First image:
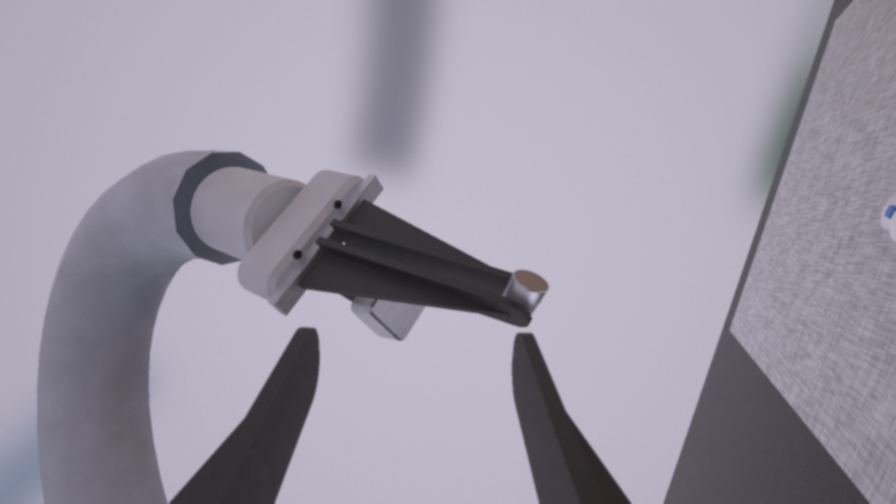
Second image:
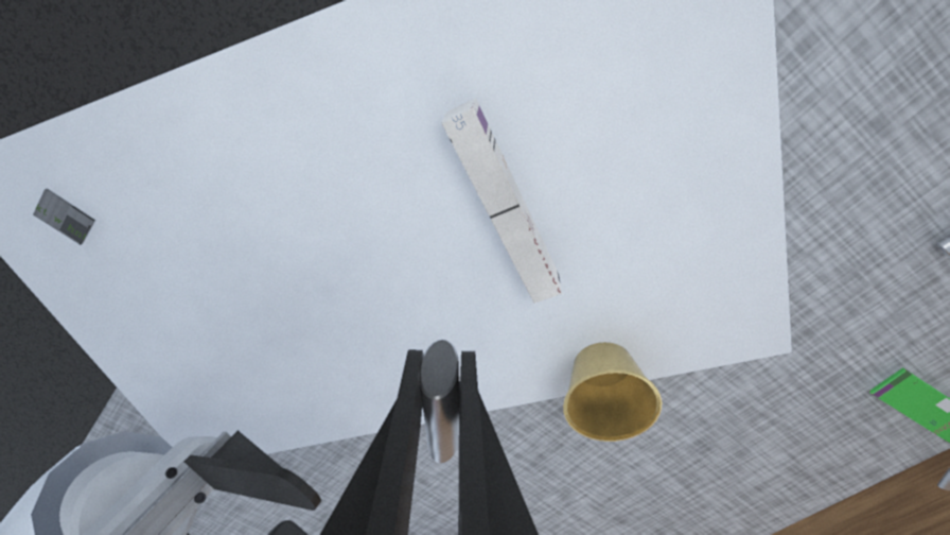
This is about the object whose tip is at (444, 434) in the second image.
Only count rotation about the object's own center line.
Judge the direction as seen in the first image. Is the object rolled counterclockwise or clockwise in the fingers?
Counterclockwise
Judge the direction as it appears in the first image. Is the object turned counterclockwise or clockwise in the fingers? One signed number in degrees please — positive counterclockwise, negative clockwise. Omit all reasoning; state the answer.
4
